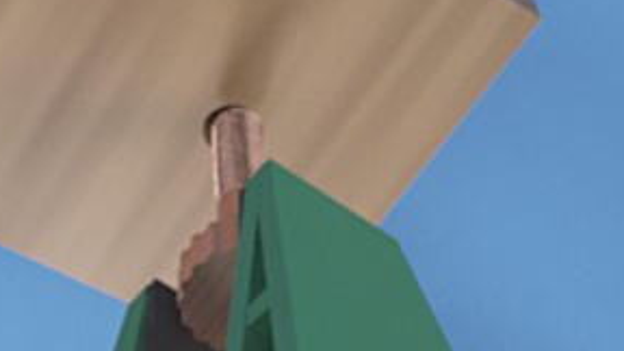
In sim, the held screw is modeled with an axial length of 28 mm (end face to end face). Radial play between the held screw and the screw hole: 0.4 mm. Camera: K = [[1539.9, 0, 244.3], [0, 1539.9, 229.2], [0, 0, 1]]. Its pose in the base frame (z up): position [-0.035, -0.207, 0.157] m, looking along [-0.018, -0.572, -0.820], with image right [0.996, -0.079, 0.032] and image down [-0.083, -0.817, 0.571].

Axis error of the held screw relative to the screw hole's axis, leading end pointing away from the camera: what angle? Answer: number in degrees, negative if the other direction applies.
-1
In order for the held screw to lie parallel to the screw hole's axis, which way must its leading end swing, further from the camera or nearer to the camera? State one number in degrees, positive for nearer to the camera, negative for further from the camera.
-1
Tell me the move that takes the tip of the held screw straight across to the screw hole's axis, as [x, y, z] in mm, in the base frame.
[-0.7, -1.7, 0.0]
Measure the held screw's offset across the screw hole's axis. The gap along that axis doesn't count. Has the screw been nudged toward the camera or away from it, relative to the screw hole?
Toward it
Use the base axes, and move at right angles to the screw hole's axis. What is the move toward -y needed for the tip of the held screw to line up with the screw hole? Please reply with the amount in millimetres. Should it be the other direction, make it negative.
+1.7
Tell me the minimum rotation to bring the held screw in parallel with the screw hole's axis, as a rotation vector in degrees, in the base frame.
[-1, 0, 0]
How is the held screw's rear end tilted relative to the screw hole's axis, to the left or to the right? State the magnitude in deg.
0°
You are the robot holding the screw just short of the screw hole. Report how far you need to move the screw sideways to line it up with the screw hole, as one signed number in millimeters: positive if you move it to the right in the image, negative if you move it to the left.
-0.7 mm
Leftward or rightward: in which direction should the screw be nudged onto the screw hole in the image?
Leftward
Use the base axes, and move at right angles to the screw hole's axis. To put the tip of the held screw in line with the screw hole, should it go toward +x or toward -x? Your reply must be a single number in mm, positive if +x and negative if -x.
-0.7
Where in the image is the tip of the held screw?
(238, 128)
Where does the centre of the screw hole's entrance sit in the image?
(231, 130)
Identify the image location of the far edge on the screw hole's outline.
(232, 154)
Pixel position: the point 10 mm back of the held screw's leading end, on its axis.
(241, 185)
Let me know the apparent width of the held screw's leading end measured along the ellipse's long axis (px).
49 px
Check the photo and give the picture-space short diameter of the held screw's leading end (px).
41 px
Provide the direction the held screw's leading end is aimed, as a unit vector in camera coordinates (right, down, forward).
[-0.04, -0.58, 0.81]
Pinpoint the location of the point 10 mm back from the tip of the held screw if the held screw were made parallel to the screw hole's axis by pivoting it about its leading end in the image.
(241, 184)
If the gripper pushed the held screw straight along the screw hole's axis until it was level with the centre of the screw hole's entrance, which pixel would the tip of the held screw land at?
(237, 114)
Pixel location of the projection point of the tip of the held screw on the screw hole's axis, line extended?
(232, 144)
